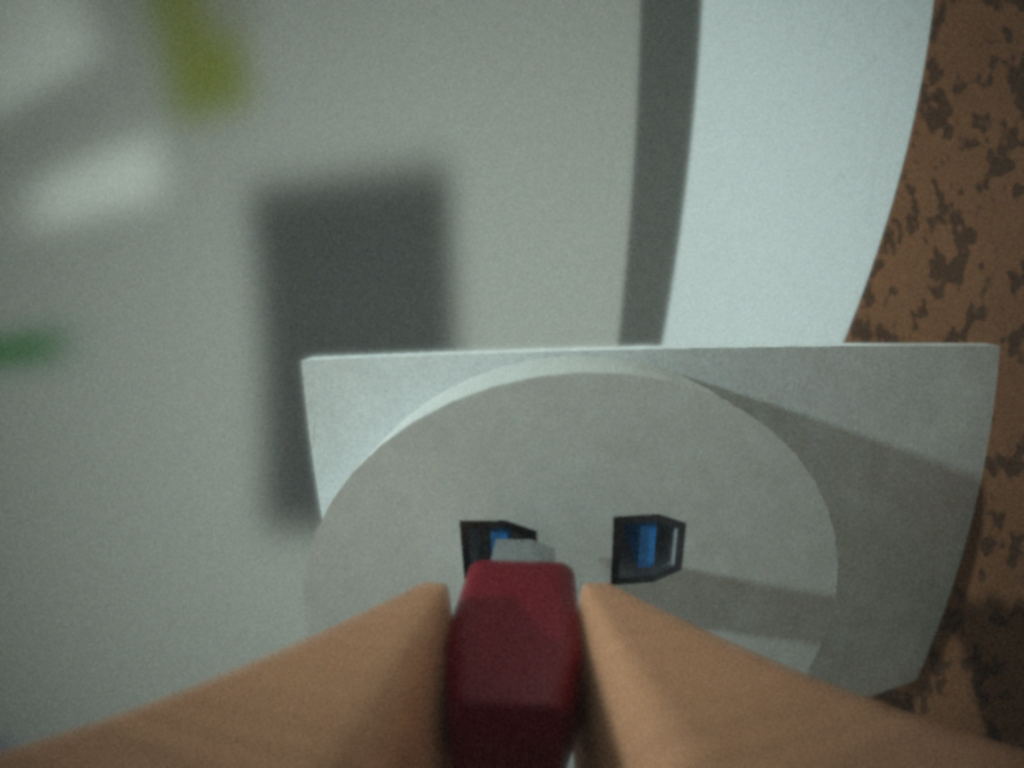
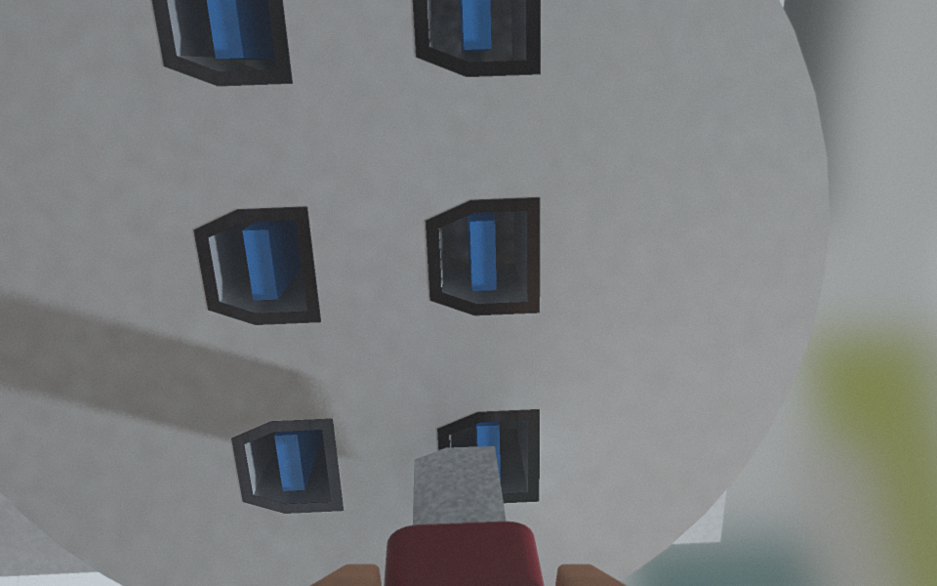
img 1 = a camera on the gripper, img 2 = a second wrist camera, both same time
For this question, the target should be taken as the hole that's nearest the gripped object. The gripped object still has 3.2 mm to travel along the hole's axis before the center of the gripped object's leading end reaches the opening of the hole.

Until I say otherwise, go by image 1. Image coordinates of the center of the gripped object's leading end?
[525, 567]

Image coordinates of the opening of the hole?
[499, 555]

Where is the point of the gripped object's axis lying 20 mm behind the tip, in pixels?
[516, 661]

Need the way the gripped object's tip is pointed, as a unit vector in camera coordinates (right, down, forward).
[0.06, -0.09, 0.99]

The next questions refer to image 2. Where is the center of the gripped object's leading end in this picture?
[454, 480]

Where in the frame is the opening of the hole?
[489, 458]

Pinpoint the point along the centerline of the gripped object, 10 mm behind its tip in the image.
[459, 566]

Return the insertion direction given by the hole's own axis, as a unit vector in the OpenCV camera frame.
[-0.03, -0.33, 0.94]

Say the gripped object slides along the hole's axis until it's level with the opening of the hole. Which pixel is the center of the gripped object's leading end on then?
[454, 460]

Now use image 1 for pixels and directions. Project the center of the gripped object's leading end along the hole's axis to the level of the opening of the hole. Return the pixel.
[525, 555]

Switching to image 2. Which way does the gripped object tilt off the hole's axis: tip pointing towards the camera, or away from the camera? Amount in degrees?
5° towards

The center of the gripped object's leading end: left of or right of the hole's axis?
Left

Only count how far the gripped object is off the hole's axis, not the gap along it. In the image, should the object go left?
No

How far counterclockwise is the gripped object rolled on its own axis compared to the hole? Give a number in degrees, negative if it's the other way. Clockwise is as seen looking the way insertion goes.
-2

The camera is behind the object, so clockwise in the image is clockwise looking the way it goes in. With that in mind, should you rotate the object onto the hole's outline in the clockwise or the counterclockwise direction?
Rotate it in the counterclockwise direction.

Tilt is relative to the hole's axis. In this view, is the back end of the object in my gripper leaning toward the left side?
No

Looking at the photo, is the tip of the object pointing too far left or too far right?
It's pointing too far left.
